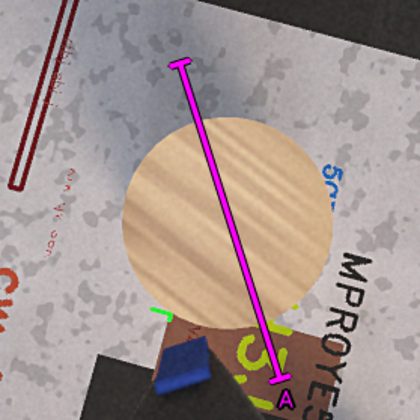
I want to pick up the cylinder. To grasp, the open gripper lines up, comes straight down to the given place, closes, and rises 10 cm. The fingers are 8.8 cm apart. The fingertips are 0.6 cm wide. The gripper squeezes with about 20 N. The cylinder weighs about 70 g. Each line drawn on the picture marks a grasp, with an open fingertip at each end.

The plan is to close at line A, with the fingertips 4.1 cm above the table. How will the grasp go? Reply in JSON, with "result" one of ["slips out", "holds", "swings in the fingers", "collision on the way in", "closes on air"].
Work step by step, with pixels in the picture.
Open fingertips: [180, 63] and [279, 378]
Way in: clear.
The fingers overlap it by 1.6 cm from their tips.
Width at the pads: 5.0 cm
Once gripped, the pads press on it head-on.
Weight: about 70 g
Center of mass: [223, 220], 0.2 cm horizontally from the middle of where it's gripped
The pads can hold that.
Answer: {"result": "holds"}
